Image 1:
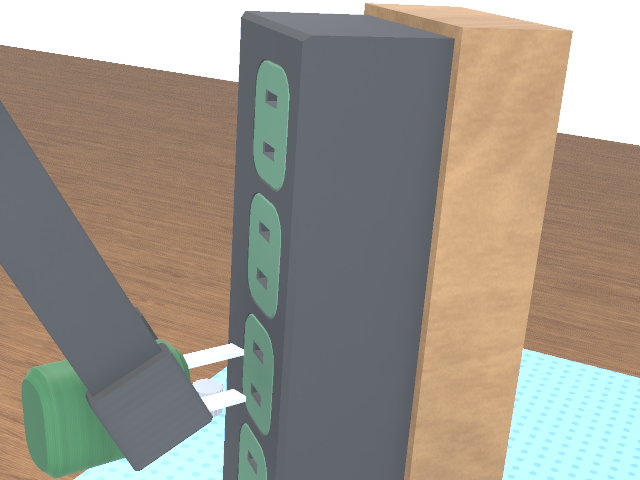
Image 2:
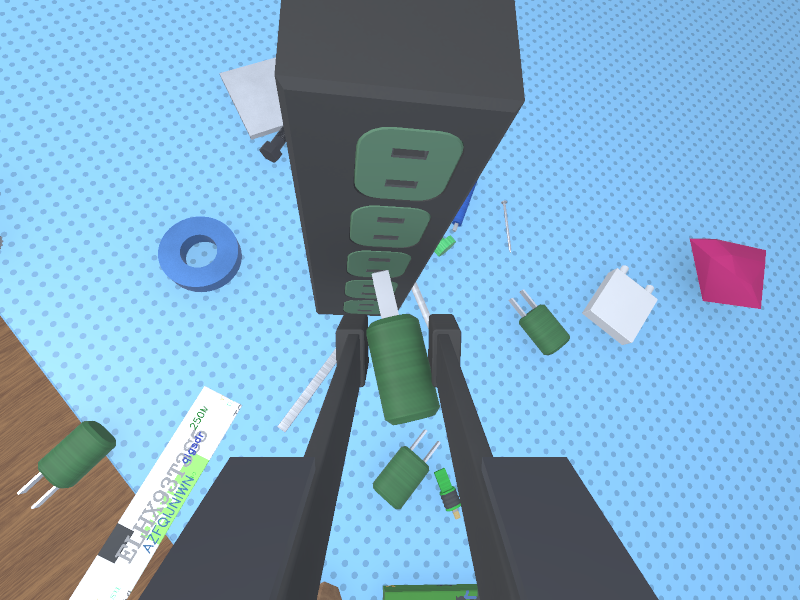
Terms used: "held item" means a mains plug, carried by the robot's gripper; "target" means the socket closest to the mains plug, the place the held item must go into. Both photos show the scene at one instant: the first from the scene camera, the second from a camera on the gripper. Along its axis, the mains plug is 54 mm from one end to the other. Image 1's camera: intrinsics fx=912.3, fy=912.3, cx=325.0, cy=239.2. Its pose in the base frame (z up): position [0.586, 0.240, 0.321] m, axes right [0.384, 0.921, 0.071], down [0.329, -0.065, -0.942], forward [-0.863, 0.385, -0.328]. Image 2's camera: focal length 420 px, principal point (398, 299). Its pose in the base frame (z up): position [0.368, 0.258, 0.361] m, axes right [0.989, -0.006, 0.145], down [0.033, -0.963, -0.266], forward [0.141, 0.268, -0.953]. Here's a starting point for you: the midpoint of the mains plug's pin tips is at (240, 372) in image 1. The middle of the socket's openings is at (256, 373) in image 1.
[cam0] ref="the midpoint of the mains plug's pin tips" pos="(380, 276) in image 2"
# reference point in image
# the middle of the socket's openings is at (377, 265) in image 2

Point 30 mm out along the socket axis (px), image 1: (143, 388)
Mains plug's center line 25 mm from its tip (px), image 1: (152, 394)
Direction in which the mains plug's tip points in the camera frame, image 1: [0.81, -0.14, 0.57]
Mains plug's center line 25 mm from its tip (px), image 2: (395, 339)
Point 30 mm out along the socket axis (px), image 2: (377, 341)
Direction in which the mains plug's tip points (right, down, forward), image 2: [-0.23, -0.95, 0.22]
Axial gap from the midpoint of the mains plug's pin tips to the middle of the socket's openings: 5 mm
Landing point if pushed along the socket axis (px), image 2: (380, 264)
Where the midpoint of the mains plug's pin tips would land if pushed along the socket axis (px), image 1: (258, 369)
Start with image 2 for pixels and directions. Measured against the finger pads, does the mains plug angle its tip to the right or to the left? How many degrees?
13 degrees left
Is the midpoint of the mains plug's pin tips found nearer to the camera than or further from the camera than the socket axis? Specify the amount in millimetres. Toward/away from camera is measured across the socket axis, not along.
2 mm nearer
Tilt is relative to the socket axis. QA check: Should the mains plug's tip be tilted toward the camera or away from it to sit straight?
The tip should be tilted 2° away from the camera.
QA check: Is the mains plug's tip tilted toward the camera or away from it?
The tip is tilted 2° toward the camera.
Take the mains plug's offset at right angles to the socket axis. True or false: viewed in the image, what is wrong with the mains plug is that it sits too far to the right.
True
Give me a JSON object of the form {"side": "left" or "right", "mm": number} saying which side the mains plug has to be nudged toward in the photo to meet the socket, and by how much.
{"side": "left", "mm": 1}
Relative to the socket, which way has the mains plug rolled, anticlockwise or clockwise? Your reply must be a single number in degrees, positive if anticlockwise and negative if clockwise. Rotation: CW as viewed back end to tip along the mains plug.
8
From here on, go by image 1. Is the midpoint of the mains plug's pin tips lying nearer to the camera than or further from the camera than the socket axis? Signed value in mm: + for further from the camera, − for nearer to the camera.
-2
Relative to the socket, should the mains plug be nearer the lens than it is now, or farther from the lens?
Farther
